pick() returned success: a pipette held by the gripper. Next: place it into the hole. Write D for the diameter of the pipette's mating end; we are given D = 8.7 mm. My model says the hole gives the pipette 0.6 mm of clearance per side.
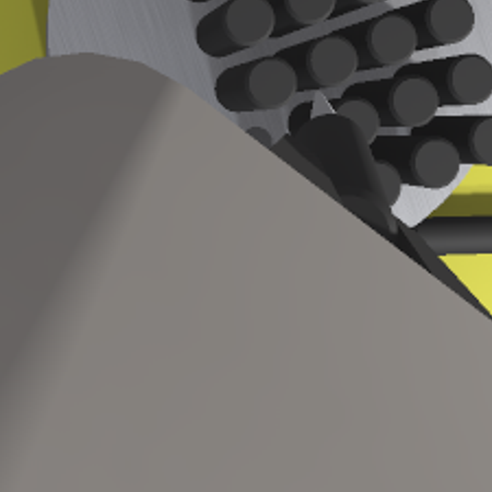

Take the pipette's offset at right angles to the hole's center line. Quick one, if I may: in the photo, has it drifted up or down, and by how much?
Up, 12 mm
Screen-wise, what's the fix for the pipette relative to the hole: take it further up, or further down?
Take it further down on the screen.
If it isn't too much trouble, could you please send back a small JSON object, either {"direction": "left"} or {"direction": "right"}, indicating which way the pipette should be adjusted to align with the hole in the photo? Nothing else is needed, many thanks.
{"direction": "right"}
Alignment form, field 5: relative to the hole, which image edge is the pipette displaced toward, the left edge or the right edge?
Left edge
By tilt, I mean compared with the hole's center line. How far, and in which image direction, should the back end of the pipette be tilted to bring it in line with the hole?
12° to the right
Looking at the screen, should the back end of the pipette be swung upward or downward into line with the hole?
upward
